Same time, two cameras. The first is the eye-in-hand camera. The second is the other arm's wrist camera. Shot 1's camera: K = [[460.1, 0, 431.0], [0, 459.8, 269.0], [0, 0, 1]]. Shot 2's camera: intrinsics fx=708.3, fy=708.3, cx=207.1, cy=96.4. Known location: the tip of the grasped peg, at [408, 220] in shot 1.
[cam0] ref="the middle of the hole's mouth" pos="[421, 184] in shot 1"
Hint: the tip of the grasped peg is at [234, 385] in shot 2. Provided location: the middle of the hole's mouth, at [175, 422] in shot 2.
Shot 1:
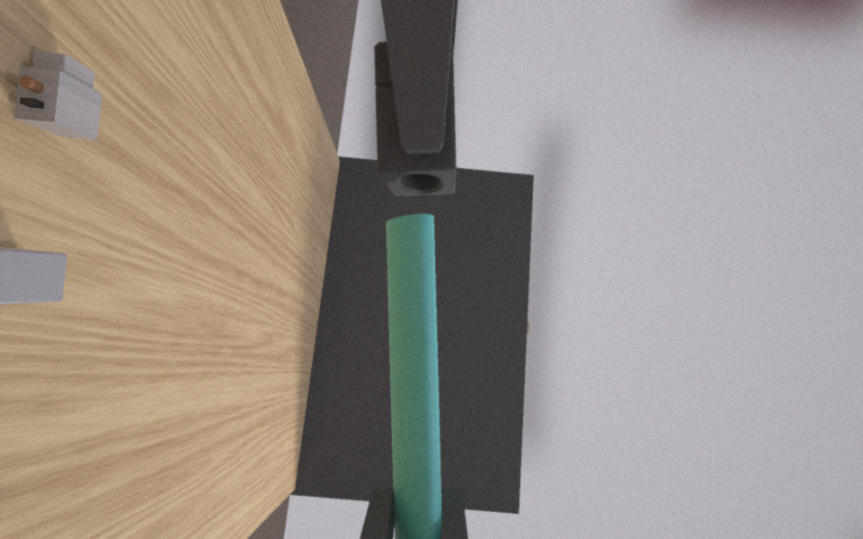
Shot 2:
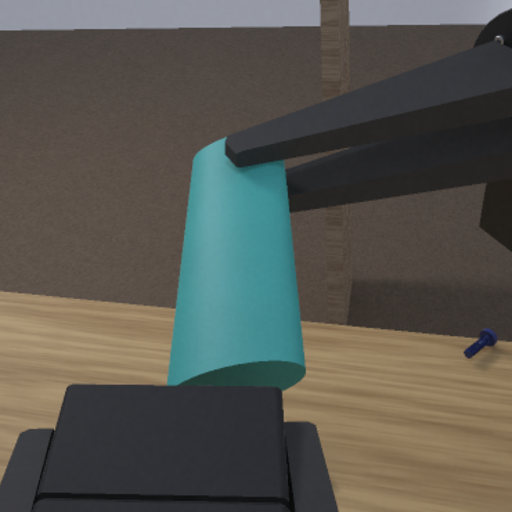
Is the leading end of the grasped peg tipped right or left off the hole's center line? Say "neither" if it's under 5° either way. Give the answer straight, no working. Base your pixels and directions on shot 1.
neither
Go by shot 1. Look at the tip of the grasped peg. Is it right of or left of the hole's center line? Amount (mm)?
3.9 mm left
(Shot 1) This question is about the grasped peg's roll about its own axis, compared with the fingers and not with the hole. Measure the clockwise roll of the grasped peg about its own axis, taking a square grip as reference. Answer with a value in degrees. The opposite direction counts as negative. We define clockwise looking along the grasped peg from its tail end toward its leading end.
18.6
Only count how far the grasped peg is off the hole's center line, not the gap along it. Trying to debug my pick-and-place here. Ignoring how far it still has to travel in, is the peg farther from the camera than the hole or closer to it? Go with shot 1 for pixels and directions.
Closer
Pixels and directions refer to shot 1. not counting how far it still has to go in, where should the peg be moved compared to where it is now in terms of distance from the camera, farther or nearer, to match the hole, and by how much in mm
farther, 10.9 mm
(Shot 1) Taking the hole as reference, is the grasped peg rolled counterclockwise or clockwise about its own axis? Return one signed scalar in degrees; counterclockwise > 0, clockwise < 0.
-18.6
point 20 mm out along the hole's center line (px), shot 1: [422, 250]
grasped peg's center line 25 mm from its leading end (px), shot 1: [411, 309]
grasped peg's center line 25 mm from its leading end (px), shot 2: [235, 302]
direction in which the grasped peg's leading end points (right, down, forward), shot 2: [-0.04, 0.44, -0.90]
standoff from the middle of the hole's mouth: 11.8 mm
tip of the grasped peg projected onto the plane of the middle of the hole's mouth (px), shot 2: [233, 434]
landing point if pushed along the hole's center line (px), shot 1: [407, 178]
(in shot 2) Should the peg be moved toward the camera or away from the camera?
toward the camera
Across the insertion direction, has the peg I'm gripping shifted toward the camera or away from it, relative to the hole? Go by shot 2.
It has shifted away from the camera.
